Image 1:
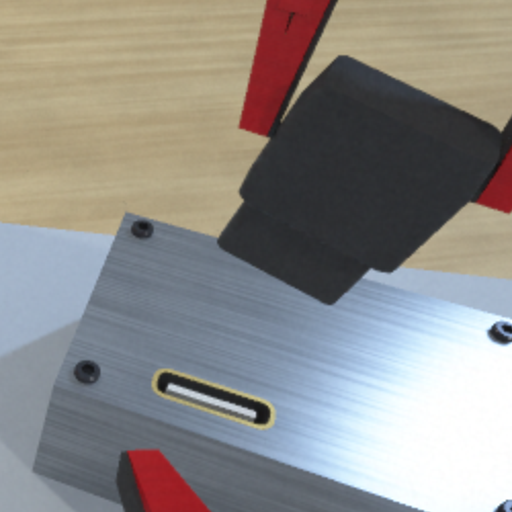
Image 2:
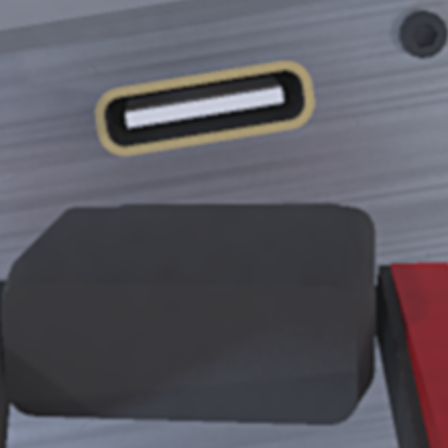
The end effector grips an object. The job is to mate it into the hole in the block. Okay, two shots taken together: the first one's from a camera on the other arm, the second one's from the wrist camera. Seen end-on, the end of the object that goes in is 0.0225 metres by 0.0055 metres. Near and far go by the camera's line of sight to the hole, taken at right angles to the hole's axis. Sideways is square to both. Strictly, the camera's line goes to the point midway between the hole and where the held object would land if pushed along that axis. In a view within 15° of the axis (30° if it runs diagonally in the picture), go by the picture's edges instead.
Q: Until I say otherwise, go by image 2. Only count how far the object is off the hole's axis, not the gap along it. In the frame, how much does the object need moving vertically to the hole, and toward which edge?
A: 6.7 mm, toward the top edge

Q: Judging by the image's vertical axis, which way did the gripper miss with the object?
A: Down

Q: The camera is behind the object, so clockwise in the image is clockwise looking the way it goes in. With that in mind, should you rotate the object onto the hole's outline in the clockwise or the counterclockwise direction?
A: Rotate it in the counterclockwise direction.

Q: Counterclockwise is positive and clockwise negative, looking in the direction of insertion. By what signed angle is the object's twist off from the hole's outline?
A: -7°

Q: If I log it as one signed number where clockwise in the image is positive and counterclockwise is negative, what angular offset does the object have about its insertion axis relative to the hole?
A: 7°

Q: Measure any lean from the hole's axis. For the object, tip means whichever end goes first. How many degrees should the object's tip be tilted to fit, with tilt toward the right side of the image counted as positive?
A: -10°

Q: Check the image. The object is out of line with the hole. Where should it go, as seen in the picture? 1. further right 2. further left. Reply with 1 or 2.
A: 2
